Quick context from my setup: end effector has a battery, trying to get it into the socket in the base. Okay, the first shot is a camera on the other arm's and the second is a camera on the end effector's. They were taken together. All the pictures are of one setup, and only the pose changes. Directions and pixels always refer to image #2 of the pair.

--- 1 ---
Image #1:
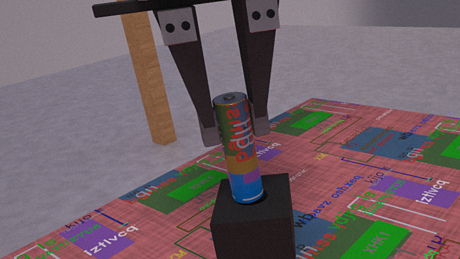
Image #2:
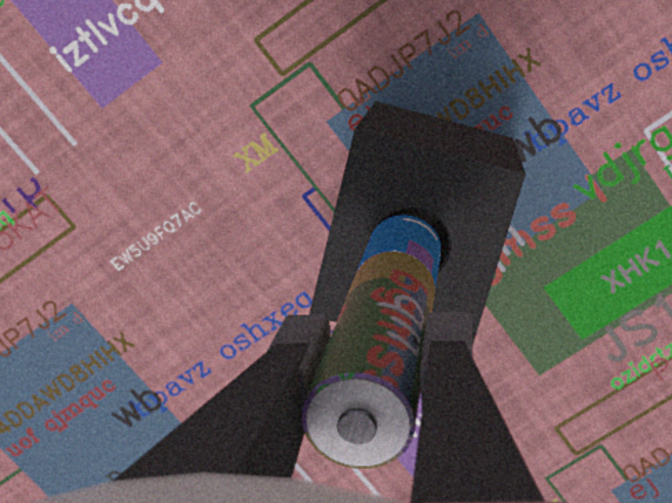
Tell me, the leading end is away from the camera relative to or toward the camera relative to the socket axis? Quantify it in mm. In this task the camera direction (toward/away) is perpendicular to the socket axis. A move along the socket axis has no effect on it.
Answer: Away, 0.5 mm
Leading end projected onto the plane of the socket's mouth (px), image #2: (405, 245)

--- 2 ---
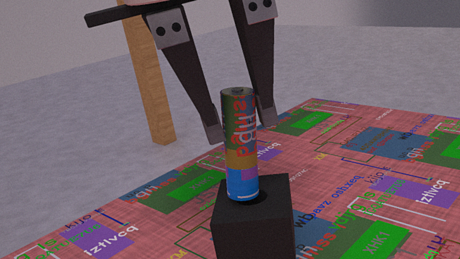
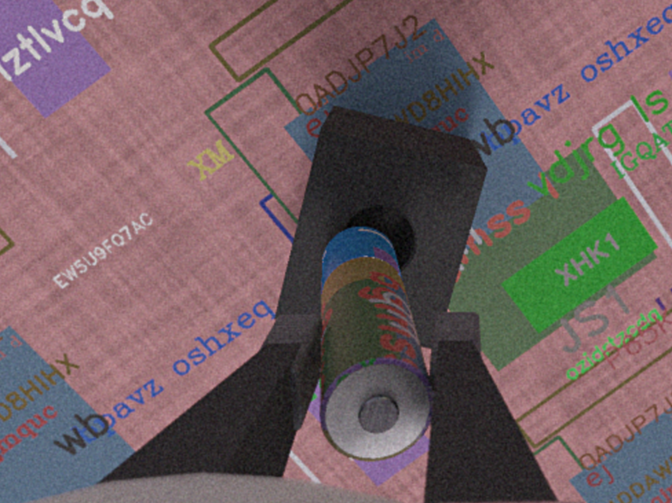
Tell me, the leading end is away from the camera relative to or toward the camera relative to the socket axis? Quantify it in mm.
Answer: Away, 3.8 mm
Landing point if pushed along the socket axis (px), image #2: (359, 253)

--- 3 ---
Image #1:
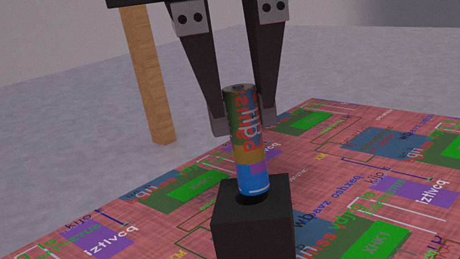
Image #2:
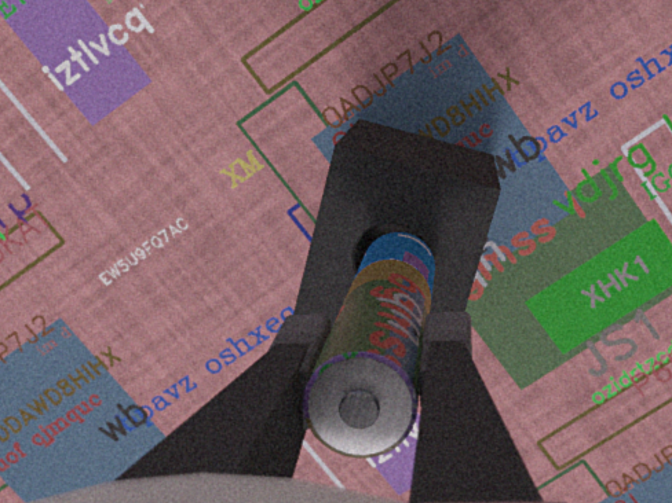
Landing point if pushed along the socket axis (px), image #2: (400, 259)

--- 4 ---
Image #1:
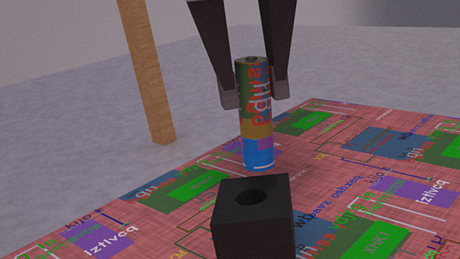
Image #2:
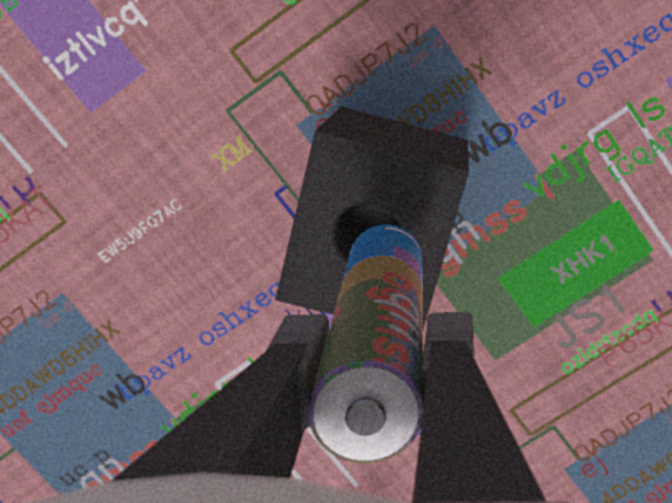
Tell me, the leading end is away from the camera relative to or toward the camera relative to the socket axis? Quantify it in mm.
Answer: Toward, 4.2 mm
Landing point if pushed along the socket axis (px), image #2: (394, 231)

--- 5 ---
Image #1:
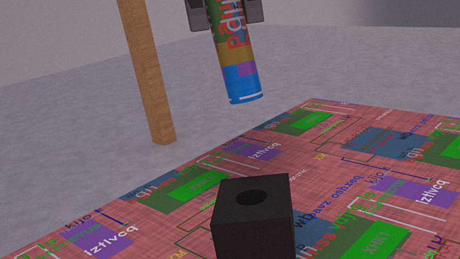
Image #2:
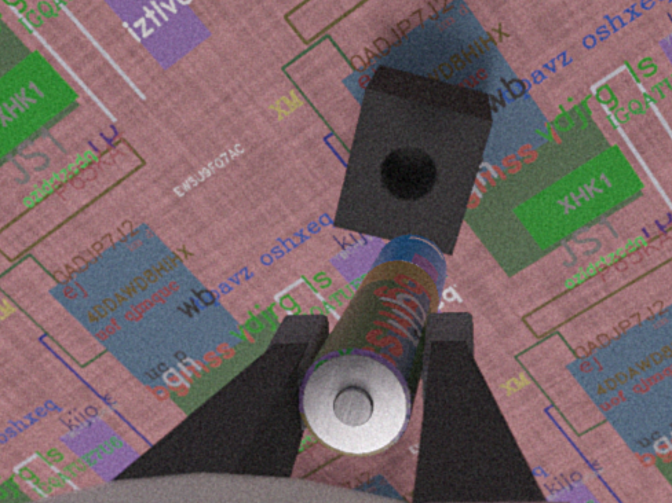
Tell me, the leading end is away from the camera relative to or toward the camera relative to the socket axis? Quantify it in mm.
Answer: Away, 1.5 mm
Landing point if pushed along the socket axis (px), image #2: (424, 180)

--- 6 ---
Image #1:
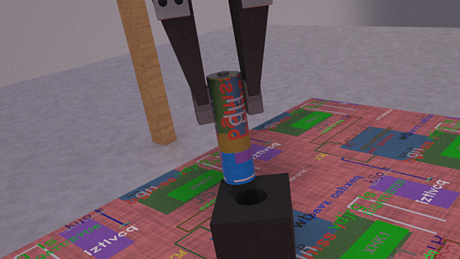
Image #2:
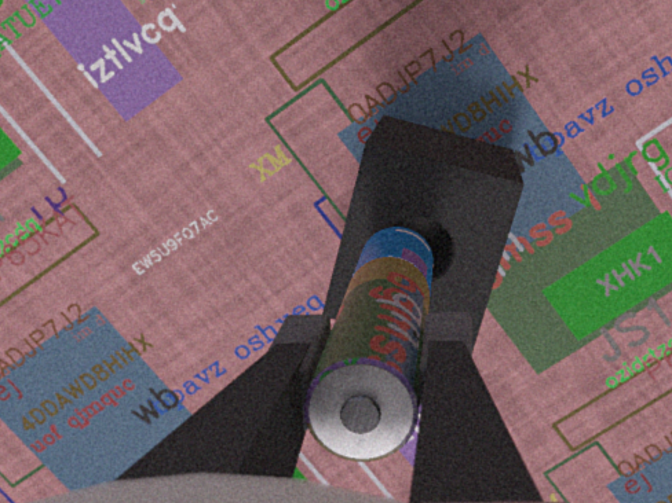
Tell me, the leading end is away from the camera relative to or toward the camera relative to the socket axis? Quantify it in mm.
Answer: Toward, 1.6 mm
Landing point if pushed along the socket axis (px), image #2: (401, 242)
